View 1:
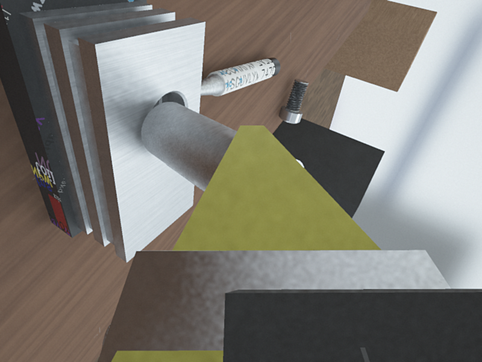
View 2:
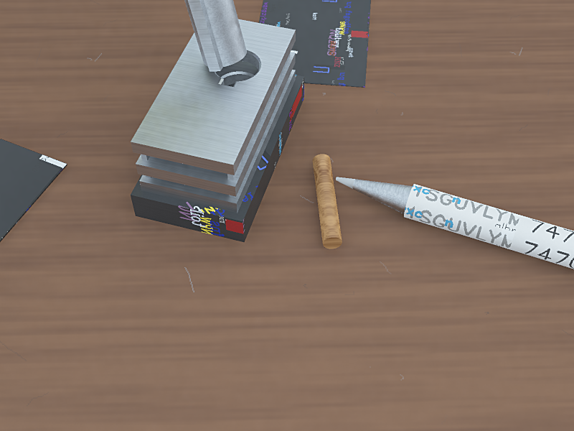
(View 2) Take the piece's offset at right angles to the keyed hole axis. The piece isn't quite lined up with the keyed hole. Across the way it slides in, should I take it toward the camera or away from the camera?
toward
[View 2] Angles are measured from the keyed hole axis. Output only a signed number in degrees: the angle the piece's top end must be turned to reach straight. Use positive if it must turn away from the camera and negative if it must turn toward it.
-14
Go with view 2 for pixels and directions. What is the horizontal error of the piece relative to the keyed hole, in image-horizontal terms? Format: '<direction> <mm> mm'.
left 5.9 mm
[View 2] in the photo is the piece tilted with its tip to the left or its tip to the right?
right
